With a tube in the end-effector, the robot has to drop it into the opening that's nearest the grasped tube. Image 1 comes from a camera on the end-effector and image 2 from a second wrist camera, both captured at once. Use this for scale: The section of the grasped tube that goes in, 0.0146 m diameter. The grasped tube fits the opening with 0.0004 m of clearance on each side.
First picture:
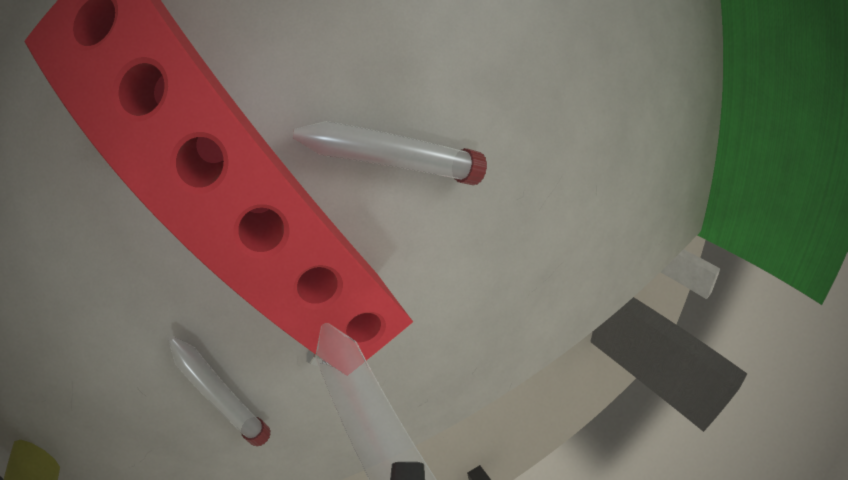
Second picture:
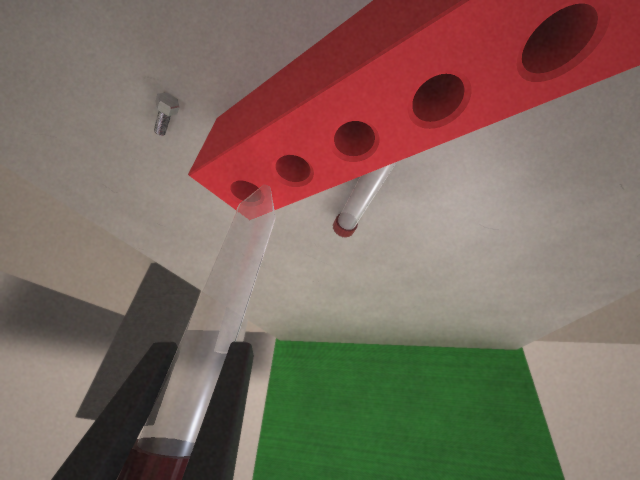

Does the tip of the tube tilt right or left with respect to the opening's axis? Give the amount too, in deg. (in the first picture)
1° left
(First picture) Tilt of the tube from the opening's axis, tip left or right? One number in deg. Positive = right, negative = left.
-1
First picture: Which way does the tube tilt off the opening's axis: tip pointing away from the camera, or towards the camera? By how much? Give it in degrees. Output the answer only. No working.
5° towards
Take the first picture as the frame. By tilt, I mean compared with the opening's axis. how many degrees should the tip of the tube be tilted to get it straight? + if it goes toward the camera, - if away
-5°
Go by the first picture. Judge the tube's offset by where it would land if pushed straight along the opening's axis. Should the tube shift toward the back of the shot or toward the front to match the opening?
Toward the front
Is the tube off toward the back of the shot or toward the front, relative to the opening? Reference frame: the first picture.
Toward the back
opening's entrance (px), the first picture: (318, 288)
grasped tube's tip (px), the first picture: (325, 326)
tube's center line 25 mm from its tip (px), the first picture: (349, 380)
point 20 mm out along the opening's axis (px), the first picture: (331, 320)
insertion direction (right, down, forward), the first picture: [-0.46, -0.40, 0.80]
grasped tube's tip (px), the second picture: (266, 187)
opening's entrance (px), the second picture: (292, 171)
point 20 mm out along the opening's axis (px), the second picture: (285, 207)
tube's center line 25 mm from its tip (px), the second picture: (247, 239)
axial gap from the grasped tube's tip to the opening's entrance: 11 mm
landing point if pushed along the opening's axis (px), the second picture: (271, 168)
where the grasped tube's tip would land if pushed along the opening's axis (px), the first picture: (318, 309)
